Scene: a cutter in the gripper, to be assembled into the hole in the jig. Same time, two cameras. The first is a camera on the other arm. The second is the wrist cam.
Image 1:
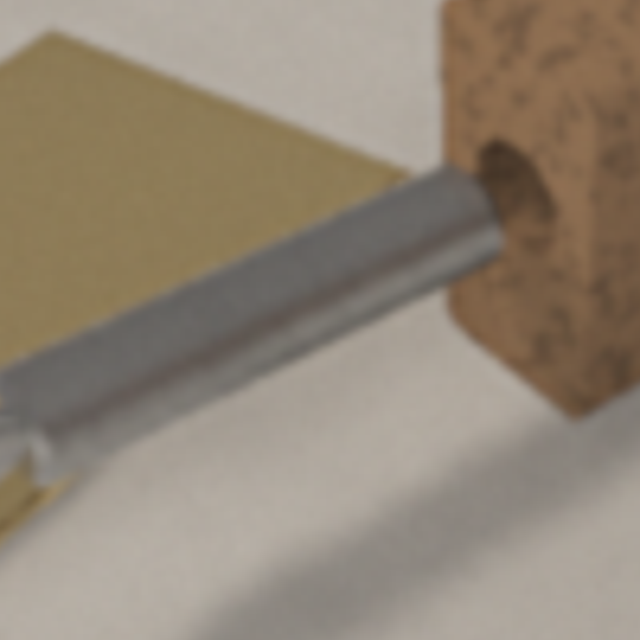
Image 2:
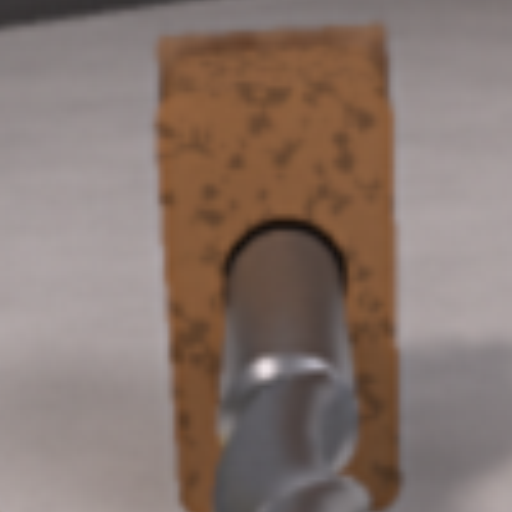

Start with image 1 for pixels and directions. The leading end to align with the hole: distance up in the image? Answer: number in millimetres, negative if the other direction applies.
-0.8
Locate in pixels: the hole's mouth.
(516, 197)
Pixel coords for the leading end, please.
(474, 210)
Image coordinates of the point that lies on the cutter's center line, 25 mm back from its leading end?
(290, 299)
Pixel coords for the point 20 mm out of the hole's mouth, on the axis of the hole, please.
(376, 265)
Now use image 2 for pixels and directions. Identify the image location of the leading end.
(284, 284)
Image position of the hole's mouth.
(285, 281)
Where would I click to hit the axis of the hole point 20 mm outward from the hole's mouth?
(286, 322)
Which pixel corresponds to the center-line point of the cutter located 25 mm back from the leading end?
(286, 338)
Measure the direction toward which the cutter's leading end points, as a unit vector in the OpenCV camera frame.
[0.02, -0.42, 0.91]
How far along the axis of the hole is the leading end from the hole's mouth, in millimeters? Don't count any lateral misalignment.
6.3 mm
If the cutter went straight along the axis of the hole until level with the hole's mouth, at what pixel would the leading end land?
(284, 272)
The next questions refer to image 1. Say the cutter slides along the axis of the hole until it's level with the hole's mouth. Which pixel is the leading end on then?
(516, 190)
